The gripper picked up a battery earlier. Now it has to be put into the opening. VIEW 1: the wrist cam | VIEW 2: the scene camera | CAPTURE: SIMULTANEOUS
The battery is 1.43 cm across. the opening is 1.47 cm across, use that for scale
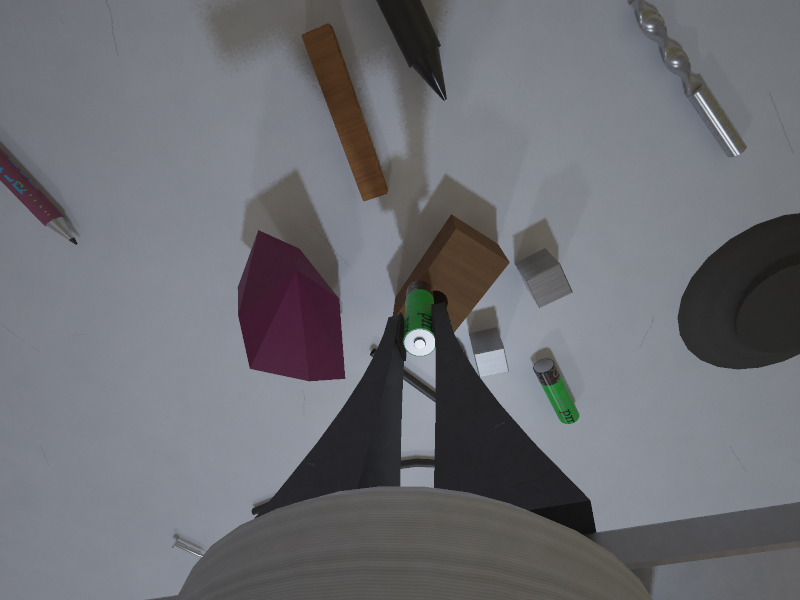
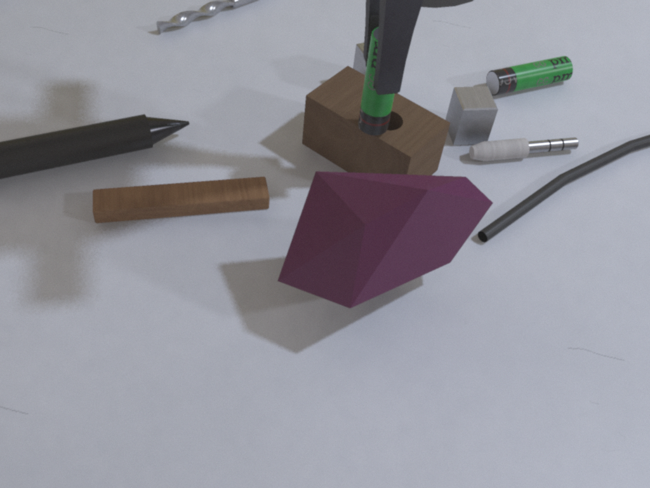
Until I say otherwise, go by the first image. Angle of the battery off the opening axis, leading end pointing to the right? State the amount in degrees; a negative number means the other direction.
0
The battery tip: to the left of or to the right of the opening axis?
left
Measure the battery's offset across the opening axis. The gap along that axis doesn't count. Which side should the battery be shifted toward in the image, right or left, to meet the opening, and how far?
Right, 7.7 mm
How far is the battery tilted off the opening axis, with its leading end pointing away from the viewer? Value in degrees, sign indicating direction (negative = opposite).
0
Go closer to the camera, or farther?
Farther.
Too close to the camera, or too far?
Too close.
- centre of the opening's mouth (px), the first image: (434,302)
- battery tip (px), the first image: (419,292)
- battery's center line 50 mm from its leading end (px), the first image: (419,342)
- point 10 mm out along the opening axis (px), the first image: (435,310)
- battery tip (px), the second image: (372,125)
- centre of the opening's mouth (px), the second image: (387,120)
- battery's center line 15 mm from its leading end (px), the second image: (377,100)
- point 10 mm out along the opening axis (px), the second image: (391,103)
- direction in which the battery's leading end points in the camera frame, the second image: [-0.08, 0.65, 0.76]
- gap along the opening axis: 2.1 mm
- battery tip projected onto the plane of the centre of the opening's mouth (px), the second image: (372,129)
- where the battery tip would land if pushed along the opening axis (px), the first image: (419,290)
